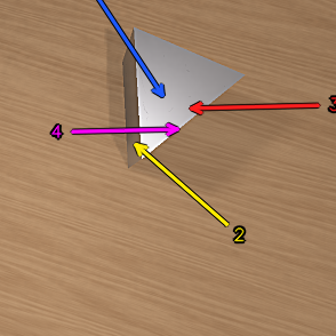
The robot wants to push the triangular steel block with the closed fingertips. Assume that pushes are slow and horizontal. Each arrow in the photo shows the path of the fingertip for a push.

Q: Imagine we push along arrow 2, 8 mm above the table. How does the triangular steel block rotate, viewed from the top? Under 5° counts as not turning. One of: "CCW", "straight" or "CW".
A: CW
